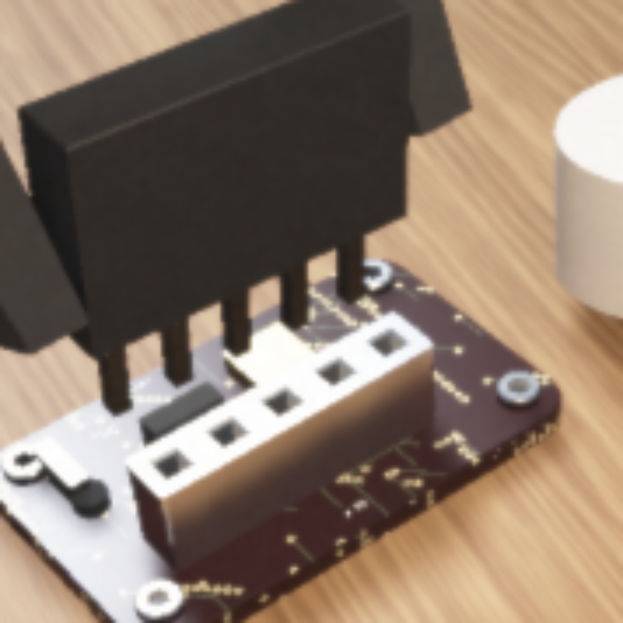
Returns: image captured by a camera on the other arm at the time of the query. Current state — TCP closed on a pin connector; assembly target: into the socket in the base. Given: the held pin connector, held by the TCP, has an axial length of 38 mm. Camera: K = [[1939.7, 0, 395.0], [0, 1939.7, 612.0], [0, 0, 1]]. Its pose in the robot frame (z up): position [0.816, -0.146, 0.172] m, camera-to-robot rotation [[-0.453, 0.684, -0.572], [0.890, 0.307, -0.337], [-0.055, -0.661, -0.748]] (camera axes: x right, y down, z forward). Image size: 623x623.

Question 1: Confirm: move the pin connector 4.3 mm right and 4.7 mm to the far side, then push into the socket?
Not yet. Tilt the pin connector's top 4° left, pivoting on its leading end. Then make that move, and guide it straight in.
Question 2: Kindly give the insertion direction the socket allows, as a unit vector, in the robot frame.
[0.00, 0.00, -1.00]
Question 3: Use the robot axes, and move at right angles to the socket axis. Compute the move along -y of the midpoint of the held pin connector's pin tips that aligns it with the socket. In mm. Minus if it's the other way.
-0.8
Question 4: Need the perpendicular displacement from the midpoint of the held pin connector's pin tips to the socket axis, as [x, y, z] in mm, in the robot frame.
[-6.3, 0.8, 0.0]
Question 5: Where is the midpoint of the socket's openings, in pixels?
[282, 401]
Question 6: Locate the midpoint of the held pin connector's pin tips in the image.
[238, 350]
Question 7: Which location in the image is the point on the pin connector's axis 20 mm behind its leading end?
[229, 203]
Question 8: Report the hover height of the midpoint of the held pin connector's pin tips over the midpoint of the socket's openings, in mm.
12.7 mm
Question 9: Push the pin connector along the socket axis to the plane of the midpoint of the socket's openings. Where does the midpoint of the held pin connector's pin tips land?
[250, 432]
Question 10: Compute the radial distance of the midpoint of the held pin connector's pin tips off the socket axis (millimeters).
6.3 mm
